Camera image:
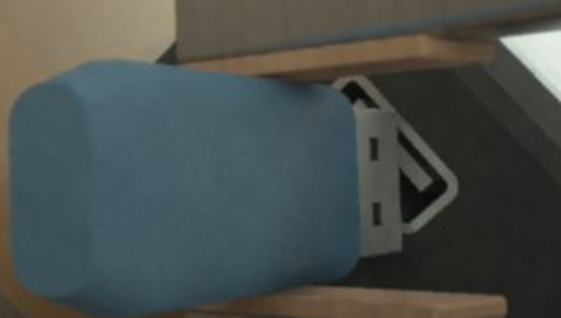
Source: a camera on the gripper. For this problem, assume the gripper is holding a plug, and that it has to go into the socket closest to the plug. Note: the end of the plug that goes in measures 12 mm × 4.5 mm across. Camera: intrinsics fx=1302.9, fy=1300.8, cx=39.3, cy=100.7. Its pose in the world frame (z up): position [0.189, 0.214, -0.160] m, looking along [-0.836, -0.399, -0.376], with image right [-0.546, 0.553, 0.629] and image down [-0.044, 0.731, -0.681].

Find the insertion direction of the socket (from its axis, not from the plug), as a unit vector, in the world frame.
[-1.00, 0.00, 0.00]
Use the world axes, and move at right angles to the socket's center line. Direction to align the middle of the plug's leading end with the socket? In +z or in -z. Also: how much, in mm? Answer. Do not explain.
+z, 1.8 mm
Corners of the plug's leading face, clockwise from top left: [346, 113], [397, 110], [403, 251], [352, 251]
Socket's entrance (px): [379, 151]
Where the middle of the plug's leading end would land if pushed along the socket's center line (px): [378, 181]
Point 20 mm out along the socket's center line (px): [290, 148]
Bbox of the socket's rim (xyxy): [311, 77, 451, 227]
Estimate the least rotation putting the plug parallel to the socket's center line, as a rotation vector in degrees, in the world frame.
[0, -2, 1]
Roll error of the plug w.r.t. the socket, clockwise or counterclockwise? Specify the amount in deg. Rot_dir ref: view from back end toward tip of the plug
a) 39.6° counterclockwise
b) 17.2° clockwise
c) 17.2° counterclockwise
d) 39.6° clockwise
d
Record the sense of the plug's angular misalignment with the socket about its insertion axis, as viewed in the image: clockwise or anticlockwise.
clockwise
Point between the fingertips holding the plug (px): [210, 185]
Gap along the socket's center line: 1.1 mm
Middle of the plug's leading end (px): [374, 181]
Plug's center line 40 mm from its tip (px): [131, 187]
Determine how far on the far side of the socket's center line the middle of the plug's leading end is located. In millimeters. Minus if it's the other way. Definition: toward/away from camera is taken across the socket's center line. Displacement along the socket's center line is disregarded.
0.1
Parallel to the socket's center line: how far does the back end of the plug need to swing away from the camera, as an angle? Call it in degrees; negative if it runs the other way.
-2.2
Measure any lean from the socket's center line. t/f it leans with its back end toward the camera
false
